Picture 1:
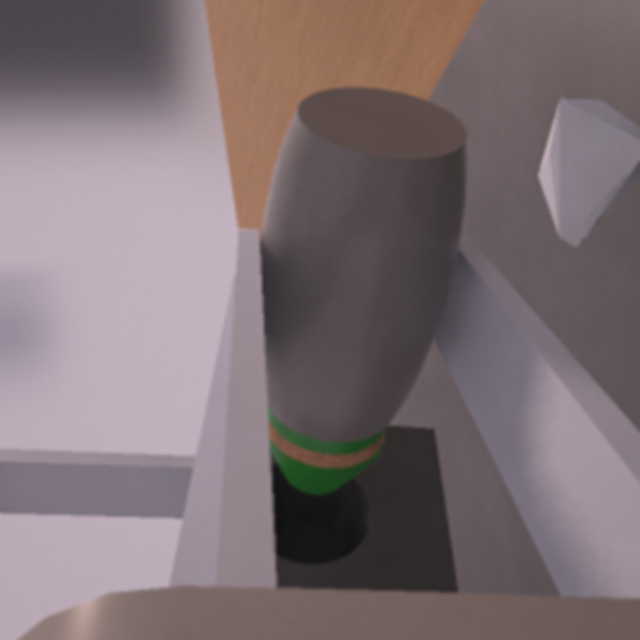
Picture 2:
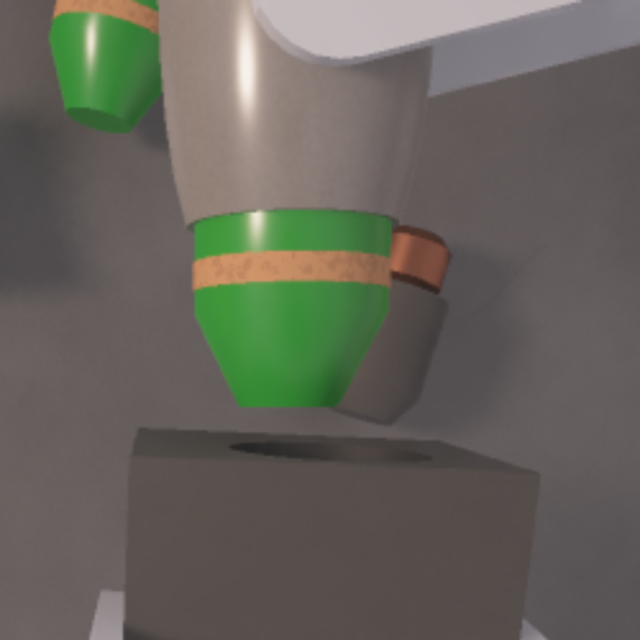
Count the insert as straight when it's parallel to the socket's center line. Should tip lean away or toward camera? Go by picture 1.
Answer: away

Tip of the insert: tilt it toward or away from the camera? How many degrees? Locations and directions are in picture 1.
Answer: Away, 3°

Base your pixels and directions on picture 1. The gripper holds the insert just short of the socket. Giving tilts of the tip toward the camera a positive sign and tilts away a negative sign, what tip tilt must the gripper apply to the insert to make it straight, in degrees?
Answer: -3°

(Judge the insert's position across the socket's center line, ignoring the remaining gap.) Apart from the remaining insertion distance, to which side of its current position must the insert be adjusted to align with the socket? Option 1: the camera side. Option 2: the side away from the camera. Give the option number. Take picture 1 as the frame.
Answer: 1

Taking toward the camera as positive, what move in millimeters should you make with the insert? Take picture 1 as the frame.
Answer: 6.2 mm

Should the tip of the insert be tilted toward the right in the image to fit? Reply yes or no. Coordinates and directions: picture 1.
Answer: yes
